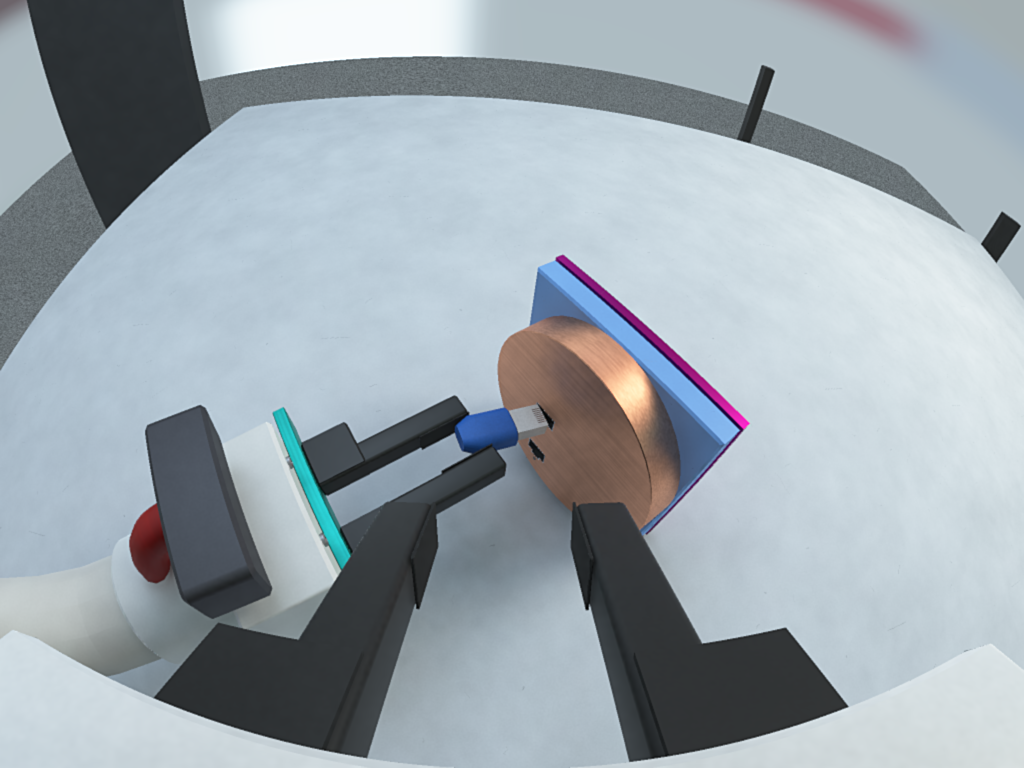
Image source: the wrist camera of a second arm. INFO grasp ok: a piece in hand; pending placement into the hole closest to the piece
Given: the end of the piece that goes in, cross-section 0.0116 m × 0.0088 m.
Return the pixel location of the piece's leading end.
(541, 418)
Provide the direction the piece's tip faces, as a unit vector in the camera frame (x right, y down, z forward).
[0.91, -0.19, 0.38]
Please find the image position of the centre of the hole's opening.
(544, 416)
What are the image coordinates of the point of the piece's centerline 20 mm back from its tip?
(499, 428)
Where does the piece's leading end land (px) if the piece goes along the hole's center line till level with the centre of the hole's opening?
(544, 416)
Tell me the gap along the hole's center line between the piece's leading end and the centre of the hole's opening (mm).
1.8
